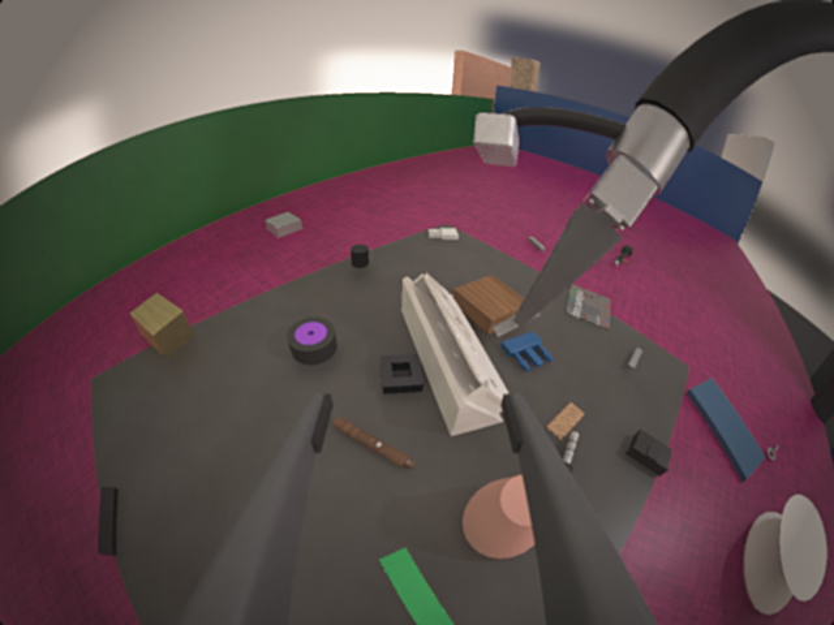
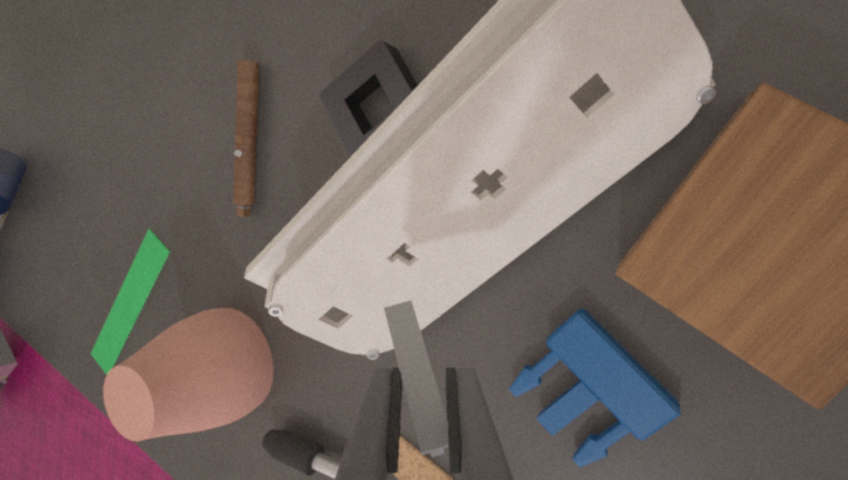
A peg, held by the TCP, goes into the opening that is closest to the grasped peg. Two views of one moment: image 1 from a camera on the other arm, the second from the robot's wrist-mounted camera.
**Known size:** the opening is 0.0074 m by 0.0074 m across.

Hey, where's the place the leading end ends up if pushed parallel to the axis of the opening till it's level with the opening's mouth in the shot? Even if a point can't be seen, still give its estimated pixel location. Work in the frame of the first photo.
(473, 349)

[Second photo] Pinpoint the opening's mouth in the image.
(405, 257)

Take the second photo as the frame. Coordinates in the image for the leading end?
(398, 309)

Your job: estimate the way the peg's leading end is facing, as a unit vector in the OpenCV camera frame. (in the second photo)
[-0.27, -0.78, 0.56]

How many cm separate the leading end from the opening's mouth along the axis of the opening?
2.04 cm

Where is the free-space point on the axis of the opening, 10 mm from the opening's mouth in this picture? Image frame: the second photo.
(409, 282)

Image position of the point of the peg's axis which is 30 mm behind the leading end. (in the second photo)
(432, 429)

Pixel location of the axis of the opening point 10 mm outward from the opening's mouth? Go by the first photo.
(485, 341)

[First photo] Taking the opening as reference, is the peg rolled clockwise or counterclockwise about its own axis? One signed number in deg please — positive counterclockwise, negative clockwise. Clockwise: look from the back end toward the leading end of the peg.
-40

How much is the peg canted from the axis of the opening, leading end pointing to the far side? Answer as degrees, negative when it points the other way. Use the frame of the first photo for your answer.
-10

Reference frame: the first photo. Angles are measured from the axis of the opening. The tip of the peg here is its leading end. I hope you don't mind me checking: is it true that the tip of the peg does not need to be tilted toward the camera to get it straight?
Yes

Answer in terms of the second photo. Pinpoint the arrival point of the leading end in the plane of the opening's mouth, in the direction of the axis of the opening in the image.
(392, 255)

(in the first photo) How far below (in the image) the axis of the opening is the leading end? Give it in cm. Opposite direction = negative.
-0.08

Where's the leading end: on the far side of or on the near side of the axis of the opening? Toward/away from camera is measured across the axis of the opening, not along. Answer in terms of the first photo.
near side

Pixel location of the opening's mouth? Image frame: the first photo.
(474, 349)

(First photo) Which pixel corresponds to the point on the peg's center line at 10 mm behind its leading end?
(508, 325)

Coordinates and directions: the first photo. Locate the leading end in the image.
(495, 332)

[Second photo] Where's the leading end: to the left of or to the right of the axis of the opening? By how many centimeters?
left, 0.36 cm

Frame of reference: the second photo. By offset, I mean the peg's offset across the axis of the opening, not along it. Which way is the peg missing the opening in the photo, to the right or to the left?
It's missing it to the left.
